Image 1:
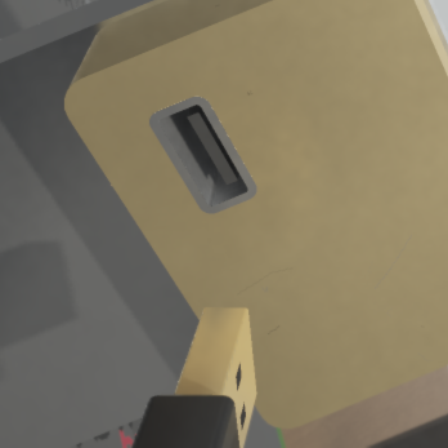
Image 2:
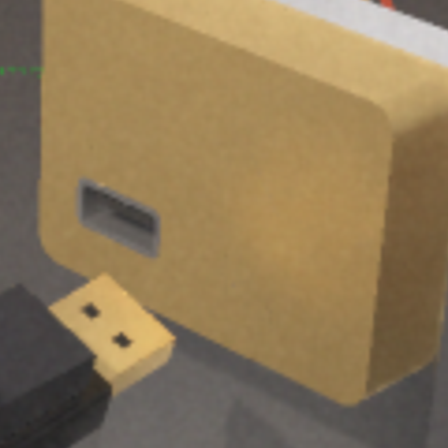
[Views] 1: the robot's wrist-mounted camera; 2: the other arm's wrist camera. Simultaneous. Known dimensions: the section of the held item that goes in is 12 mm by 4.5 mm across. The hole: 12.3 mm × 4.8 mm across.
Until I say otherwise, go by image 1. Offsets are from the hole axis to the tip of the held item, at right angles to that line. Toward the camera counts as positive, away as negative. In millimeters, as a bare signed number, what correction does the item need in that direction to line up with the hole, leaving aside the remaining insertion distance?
14.6
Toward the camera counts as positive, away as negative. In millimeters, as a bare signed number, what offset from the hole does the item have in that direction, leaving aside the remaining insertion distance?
-14.6
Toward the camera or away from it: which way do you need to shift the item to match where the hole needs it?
Toward
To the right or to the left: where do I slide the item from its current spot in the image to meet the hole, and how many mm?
To the left, 5.9 mm
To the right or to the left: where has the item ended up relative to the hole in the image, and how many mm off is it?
To the right, 5.9 mm
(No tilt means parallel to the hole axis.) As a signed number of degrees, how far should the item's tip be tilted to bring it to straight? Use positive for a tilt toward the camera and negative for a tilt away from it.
-4°
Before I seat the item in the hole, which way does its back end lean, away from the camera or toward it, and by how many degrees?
Away from the camera, by 4 degrees.
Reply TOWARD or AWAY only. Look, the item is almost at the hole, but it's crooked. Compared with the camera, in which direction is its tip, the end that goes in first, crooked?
TOWARD
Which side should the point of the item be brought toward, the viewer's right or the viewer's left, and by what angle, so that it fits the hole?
The viewer's left, 8°
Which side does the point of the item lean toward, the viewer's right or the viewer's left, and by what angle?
The viewer's right, 8°
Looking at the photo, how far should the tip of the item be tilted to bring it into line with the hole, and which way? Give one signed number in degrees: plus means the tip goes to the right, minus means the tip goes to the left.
-8°
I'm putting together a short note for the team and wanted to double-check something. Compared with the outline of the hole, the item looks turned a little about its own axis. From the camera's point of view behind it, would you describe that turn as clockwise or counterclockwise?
Clockwise
